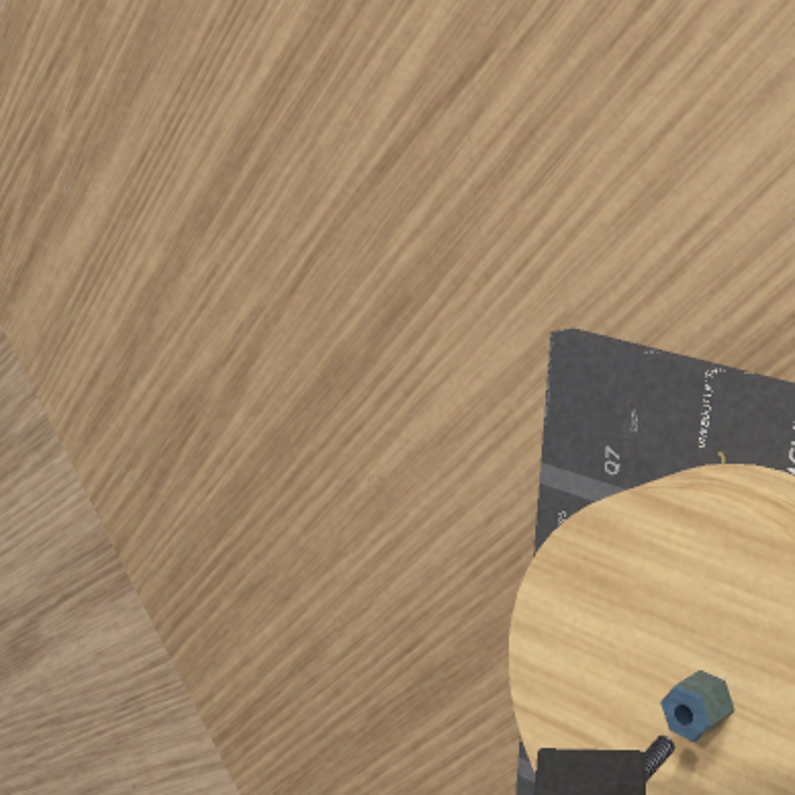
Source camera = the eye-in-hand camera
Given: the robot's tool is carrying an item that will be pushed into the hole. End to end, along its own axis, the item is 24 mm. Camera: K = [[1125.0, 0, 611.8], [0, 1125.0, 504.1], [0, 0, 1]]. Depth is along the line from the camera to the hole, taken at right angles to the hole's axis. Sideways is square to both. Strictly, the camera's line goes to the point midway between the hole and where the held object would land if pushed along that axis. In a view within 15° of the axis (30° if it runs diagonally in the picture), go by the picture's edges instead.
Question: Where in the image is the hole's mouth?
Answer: [683, 714]

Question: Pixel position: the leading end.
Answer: [666, 743]

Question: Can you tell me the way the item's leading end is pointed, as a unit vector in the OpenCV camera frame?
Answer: [0.54, -0.40, 0.74]

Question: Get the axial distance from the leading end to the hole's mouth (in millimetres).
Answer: 7.8 mm

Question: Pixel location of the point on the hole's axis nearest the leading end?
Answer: [651, 735]

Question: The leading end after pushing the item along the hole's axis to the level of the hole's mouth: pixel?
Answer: [697, 722]

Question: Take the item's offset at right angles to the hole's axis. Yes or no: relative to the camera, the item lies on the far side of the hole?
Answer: No

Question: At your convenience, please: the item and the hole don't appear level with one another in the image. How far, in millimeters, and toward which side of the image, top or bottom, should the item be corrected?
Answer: Toward the top, 2.0 mm

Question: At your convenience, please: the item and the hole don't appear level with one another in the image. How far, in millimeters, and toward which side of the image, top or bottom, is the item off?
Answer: Toward the bottom, 2.0 mm

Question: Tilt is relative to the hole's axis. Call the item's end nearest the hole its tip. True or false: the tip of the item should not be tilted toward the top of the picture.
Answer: True

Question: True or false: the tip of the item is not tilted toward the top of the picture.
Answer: False
